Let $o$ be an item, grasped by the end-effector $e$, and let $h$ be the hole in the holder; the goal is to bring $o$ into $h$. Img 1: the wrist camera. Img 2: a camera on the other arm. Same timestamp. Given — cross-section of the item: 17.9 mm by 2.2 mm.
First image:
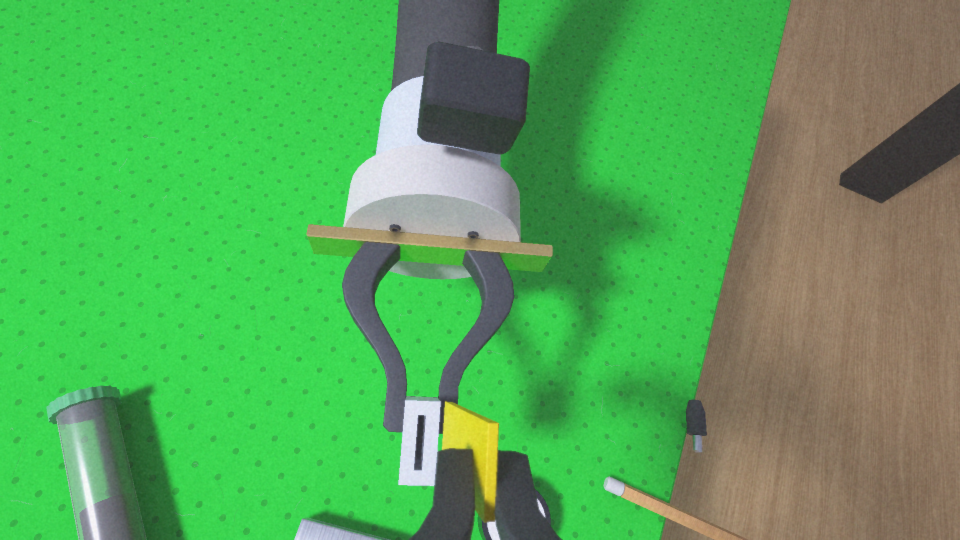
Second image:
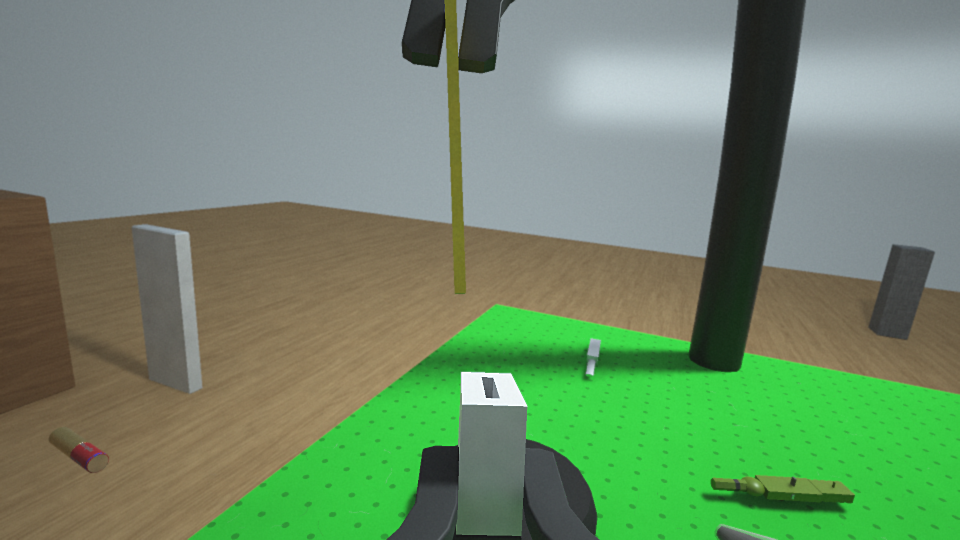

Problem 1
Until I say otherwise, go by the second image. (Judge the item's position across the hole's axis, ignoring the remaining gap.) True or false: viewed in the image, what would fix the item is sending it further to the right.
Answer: True

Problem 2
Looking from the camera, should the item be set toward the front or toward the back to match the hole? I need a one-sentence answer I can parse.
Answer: It should be set toward the back.

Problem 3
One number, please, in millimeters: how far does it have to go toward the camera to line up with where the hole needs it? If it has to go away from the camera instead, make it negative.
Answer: -7.1 mm

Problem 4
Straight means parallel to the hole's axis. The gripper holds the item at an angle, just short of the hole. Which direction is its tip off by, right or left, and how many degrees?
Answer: Right, 4.5 degrees

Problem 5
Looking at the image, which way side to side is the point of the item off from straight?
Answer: Right

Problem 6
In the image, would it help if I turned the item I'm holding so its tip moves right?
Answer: No
